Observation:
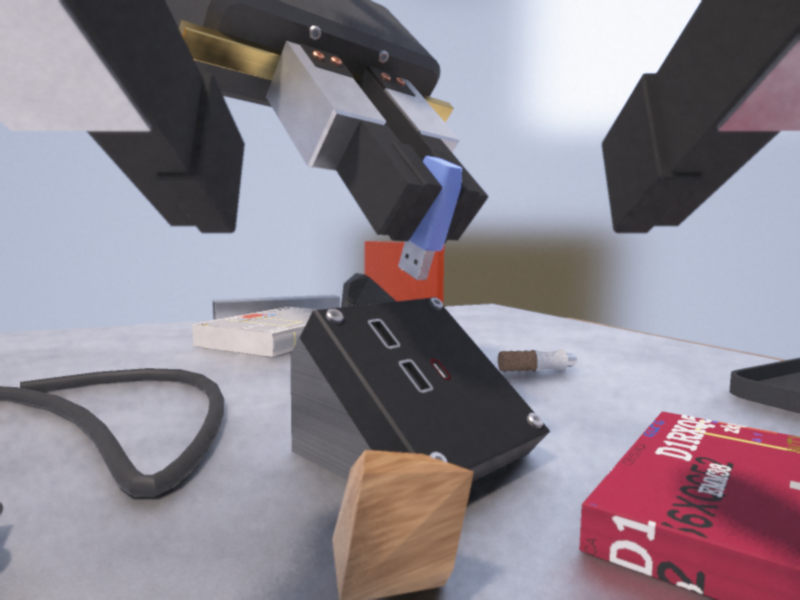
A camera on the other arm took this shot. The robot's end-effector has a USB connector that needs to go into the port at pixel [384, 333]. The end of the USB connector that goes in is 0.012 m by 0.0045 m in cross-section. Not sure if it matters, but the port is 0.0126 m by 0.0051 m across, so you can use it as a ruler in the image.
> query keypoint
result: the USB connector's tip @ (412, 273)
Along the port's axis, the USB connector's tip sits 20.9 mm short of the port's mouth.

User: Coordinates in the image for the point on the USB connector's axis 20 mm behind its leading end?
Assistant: (426, 221)
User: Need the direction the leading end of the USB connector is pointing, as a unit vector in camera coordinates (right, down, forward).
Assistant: [-0.25, 0.89, 0.37]
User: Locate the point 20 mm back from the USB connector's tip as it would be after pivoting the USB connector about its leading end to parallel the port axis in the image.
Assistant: (438, 229)
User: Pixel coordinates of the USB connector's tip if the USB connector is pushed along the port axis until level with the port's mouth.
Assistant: (387, 314)
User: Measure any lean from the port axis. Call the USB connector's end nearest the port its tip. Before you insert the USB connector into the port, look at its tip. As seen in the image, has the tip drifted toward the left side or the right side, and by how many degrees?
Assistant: The right side, 14.3 degrees
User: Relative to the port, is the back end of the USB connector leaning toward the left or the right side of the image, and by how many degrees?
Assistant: Toward the left side, 14.3 degrees
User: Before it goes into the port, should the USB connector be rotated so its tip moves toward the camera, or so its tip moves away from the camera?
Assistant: It should be rotated so its tip moves away from the camera.
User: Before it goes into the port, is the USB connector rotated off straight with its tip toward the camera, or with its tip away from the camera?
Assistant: It's rotated with its tip toward the camera.
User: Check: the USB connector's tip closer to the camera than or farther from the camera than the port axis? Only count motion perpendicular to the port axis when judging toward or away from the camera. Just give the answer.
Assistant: Farther
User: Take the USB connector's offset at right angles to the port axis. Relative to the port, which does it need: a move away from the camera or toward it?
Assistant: toward
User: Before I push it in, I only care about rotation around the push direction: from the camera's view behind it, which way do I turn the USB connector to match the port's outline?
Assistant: Counterclockwise
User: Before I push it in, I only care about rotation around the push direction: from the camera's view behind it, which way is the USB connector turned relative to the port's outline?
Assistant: Clockwise
